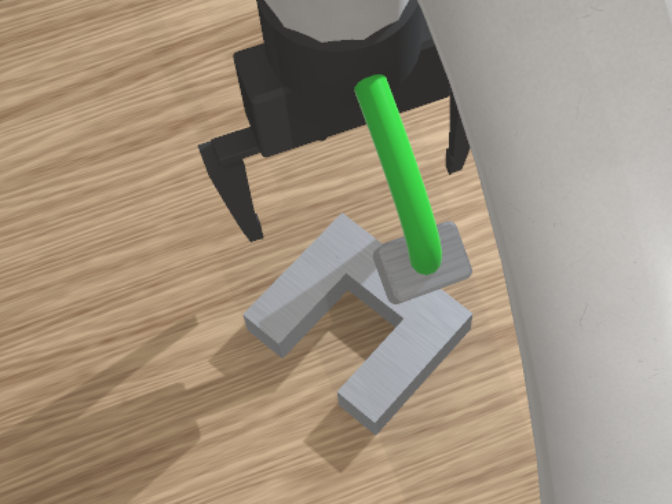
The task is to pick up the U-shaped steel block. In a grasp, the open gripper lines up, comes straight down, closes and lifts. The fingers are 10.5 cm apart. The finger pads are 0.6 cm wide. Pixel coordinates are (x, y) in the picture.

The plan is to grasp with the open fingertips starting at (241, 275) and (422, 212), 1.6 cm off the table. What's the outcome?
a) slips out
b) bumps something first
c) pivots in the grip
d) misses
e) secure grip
a
